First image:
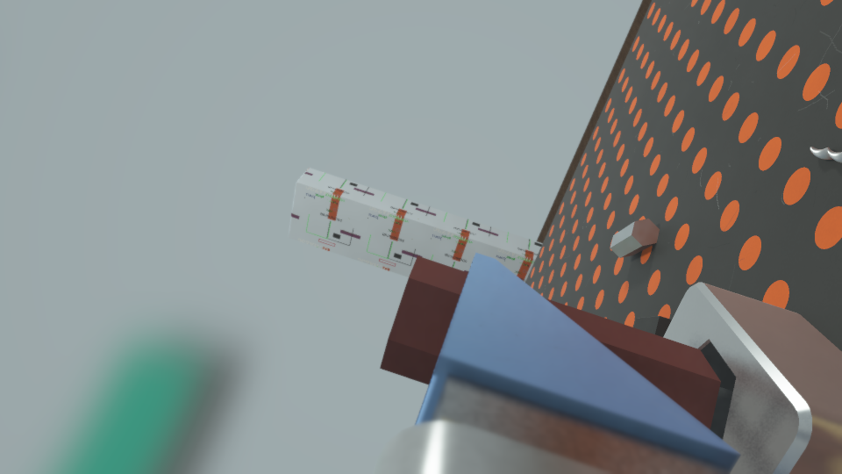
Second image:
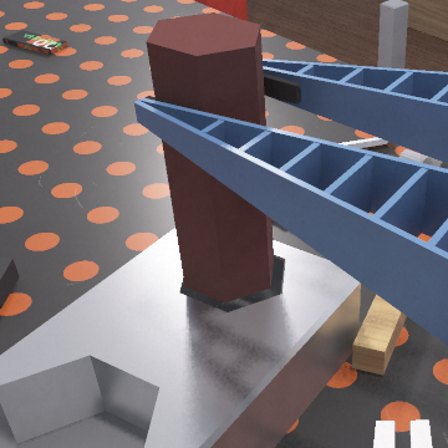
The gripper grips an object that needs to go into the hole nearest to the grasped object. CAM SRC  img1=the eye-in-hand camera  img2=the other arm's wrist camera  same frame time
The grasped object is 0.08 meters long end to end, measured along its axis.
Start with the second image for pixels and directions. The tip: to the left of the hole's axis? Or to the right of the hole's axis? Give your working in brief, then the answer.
Tip at x=230, y=272, hole at x=234, y=275
Gap along the axis ≈ 1.3 mm
Pushed straight in, it lands at x=231, y=275
Its miss has a component of 3.3 px left
Scale that way ≈ 3.06 px/mm
Offset = 3.3 / 3.06 = 1.1 mm
So: Left
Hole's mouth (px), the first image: x=693, y=408
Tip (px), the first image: x=686, y=407
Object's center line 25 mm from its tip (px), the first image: x=595, y=377
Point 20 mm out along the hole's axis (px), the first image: x=619, y=384
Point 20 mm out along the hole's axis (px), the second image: x=229, y=225
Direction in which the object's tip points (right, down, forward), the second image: [-0.06, 0.77, 0.64]
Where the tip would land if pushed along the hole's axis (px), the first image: x=690, y=408
